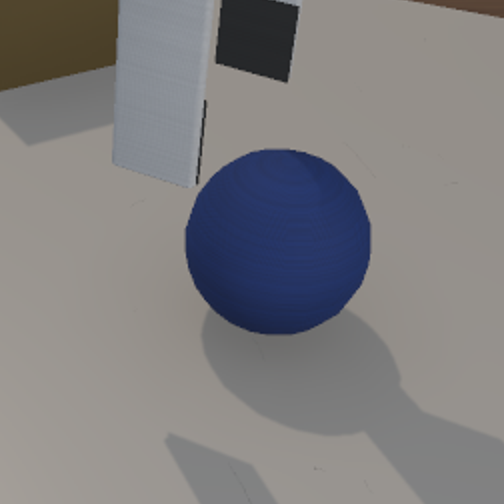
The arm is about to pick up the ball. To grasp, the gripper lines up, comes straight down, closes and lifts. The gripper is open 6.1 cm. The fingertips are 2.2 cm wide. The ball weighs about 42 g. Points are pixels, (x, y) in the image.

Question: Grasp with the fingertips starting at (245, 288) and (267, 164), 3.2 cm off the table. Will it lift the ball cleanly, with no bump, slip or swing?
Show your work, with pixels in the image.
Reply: Way in: clear.
The fingers overlap it by 1.9 cm from their tips.
Width at the pads: 4.8 cm
Once gripped, the pads press on it about 10° from head-on.
Weight: about 42 g
Center of mass: (277, 242), 0.6 cm horizontally from the middle of where it's gripped
The pads can hold that.
Answer: Yes.
